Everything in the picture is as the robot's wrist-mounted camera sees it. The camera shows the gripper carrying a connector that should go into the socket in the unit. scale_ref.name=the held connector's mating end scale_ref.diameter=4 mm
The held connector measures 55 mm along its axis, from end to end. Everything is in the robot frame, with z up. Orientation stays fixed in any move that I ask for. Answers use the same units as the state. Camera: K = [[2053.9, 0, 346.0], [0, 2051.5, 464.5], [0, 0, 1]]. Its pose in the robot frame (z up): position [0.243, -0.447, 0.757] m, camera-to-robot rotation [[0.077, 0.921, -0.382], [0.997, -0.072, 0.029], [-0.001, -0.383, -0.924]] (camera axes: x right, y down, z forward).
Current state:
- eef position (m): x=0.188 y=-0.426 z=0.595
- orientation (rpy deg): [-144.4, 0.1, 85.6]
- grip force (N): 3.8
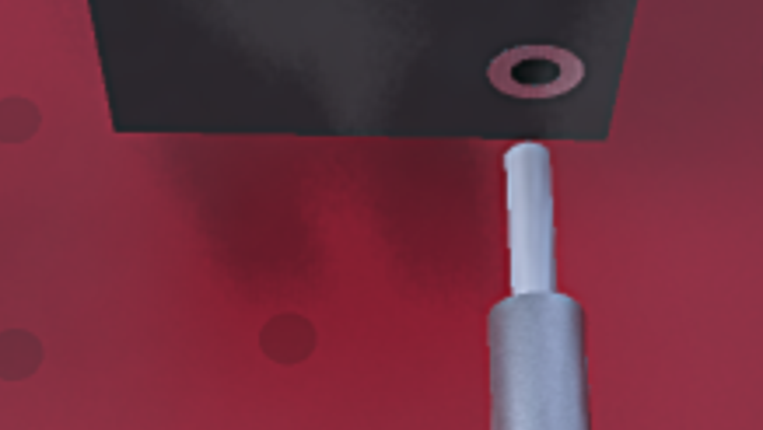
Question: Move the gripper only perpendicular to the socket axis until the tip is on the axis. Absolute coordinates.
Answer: x=0.188 y=-0.425 z=0.598
